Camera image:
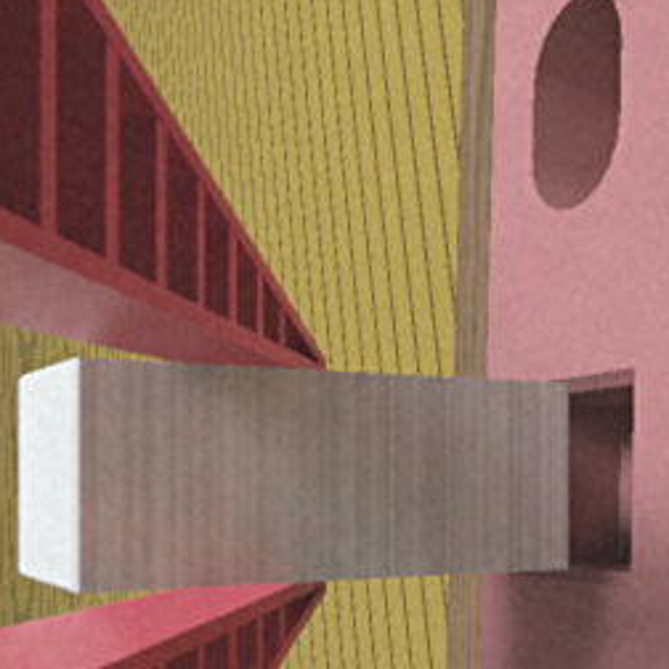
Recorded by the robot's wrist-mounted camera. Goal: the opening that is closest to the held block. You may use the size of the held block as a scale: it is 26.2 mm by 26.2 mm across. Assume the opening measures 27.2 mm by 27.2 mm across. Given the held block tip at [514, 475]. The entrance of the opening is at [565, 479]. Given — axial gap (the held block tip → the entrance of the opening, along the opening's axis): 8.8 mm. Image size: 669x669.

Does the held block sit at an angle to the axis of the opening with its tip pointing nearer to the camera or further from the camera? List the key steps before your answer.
Tip at [514, 475]
50 mm back along its center line: [203, 475]
If it were straight, that would be at [196, 459]
The difference has a component of 6.3 px nearer to the camera
At about 2.43 px/mm, that's 6.3 / 2.43 = 2.6 mm
Its tail end leans asin(2.6 / 50) = 3° that way, so its tip points further from the camera
Answer: Further

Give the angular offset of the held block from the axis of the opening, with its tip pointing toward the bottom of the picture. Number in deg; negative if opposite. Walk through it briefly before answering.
Tip at [514, 475]
50 mm back along its center line: [203, 475]
If it were straight, that would be at [196, 459]
The difference has a component of 15.7 px toward the bottom of the picture
At about 7.68 px/mm, that's 15.7 / 7.68 = 2.0 mm
Its tail end leans asin(2.0 / 50) = 2° that way, so its tip points toward the top of the picture
Answer: -2

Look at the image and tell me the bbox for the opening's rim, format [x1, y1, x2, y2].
[513, 382, 625, 572]

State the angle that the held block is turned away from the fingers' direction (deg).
48°

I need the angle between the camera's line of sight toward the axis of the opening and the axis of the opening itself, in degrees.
53°

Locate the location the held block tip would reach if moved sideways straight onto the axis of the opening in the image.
[518, 476]

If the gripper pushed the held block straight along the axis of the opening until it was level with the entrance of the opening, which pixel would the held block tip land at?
[562, 478]
